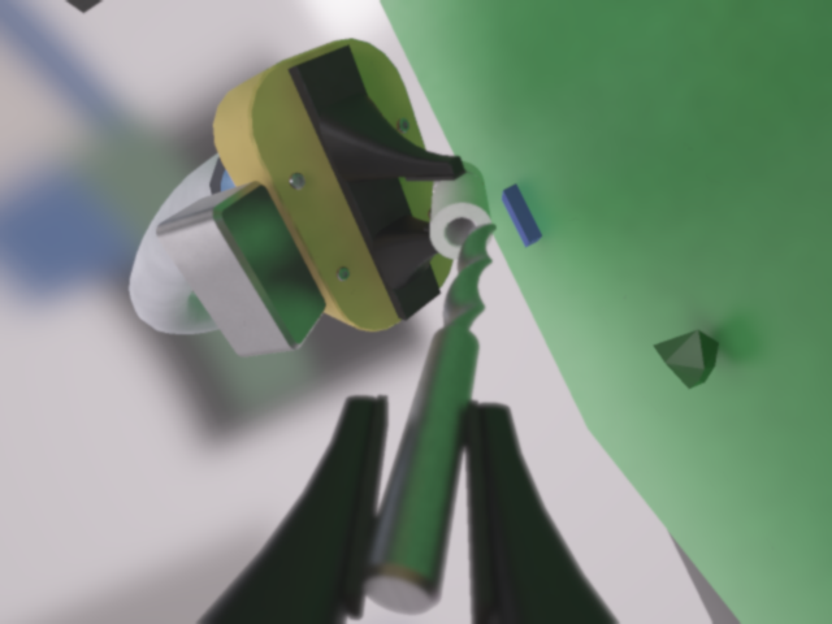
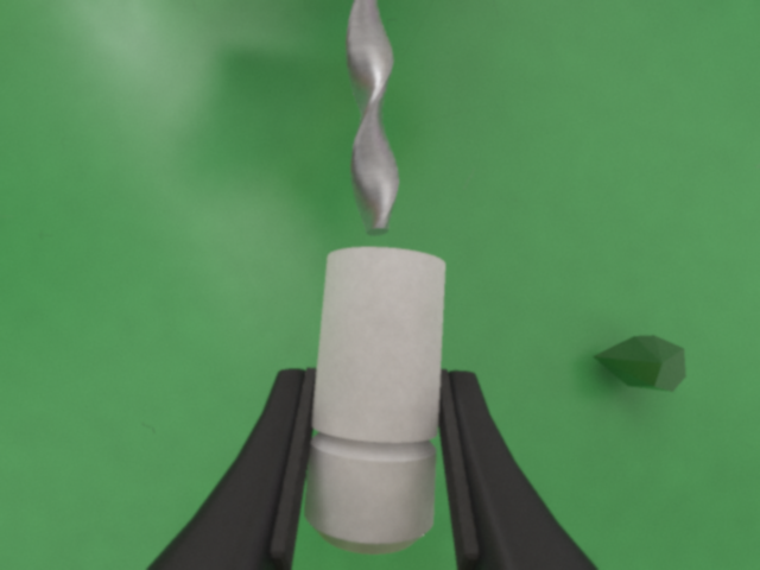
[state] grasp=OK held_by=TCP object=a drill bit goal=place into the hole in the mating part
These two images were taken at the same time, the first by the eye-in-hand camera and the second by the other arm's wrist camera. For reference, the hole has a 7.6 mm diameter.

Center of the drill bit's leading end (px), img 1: (481,231)
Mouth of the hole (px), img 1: (461,232)
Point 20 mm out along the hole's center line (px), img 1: (463,276)
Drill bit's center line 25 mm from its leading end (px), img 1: (469,283)
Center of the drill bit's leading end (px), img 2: (377,232)
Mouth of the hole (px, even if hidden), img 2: (386,262)
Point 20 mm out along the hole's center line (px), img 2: (396,119)
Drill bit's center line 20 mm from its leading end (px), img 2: (371,95)
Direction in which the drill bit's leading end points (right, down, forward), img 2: [0.04, 1.00, -0.03]
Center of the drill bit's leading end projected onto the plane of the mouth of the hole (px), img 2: (374,269)
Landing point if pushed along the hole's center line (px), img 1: (480,220)
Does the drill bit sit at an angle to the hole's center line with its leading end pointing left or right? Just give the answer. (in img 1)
Right
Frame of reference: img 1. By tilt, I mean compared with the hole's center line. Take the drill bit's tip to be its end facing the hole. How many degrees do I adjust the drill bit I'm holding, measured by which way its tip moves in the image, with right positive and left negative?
-8°
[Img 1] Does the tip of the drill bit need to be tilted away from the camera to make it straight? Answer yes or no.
no
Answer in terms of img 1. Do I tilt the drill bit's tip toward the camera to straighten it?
Yes.
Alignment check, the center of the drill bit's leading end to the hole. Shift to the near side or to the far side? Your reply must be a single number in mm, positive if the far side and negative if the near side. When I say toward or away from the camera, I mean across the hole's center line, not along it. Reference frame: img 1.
2.5
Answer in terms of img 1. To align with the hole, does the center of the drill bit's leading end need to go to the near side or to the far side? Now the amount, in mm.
2.5 mm to the far side
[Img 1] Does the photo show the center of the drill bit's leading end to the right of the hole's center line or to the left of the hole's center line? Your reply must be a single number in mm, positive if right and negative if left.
4.8
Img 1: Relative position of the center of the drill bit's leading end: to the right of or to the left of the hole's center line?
Right
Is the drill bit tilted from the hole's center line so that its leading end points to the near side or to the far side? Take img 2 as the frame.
Far side
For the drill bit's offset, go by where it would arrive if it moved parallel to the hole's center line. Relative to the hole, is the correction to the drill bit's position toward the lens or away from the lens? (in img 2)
Toward the lens
